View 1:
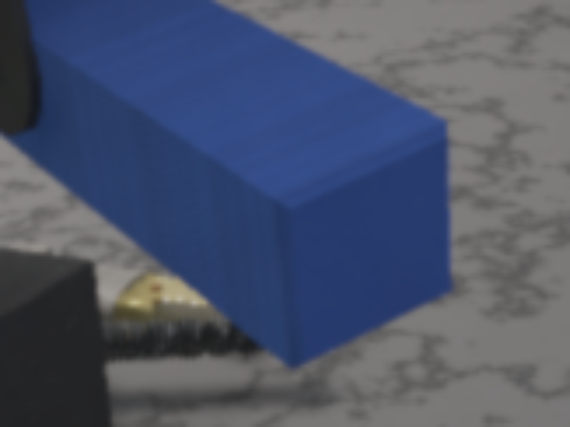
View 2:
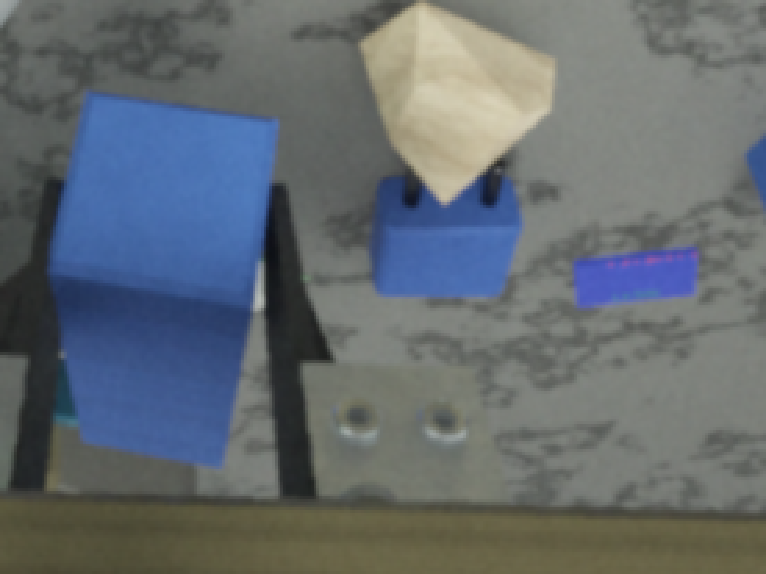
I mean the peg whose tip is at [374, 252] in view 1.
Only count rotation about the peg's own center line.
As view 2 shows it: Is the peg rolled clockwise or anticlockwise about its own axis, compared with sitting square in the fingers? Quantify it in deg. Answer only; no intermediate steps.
9° clockwise
